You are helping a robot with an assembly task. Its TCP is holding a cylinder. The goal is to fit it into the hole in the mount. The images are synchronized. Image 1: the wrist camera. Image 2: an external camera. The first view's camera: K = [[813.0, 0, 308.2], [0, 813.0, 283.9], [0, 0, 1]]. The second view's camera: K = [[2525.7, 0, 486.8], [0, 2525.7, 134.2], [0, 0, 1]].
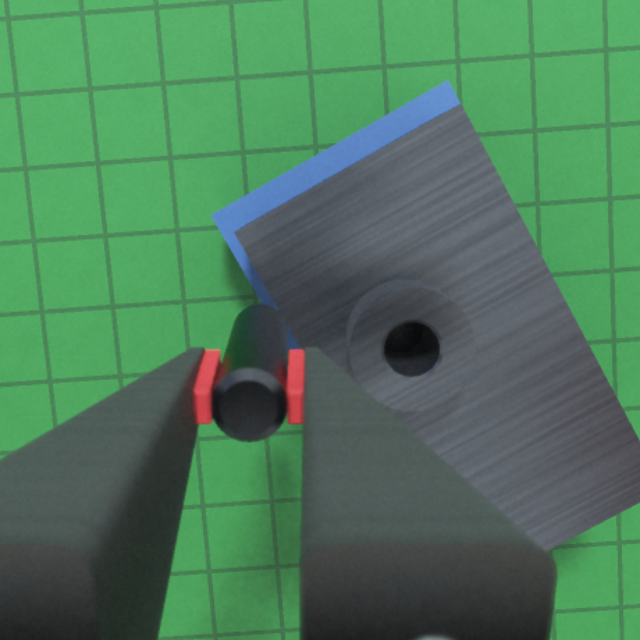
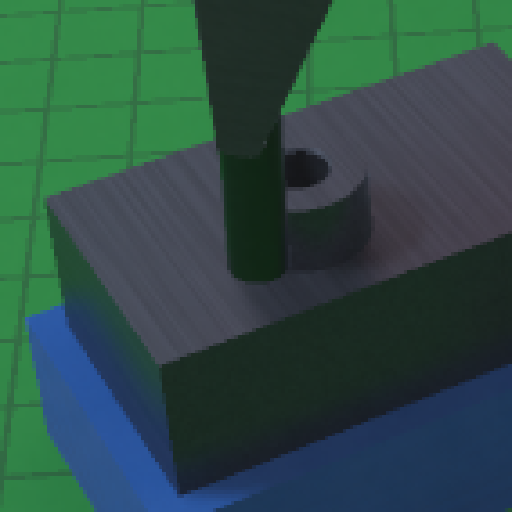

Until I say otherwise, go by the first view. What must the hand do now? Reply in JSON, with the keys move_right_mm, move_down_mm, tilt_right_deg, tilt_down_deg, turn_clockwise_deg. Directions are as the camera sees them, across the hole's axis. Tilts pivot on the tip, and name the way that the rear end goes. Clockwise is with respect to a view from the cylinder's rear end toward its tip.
{"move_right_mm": 29.6, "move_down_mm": 4.4, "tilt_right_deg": -2, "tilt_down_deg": -2, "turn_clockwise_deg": 0}
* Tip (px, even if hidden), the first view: (260, 329)
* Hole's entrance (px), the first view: (412, 350)
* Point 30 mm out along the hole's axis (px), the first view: (436, 388)
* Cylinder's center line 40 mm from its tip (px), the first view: (251, 389)
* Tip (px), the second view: (259, 269)
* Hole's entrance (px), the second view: (297, 167)
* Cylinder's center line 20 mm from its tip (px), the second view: (252, 172)
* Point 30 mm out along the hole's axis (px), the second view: (283, 27)
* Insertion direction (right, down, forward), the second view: [0.04, 0.80, 0.60]
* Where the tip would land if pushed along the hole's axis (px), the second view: (259, 276)
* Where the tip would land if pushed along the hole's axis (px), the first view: (260, 328)
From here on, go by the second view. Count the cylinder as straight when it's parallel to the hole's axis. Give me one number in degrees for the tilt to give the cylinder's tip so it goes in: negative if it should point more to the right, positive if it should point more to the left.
-2°
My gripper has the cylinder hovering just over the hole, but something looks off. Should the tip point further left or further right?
Further right.
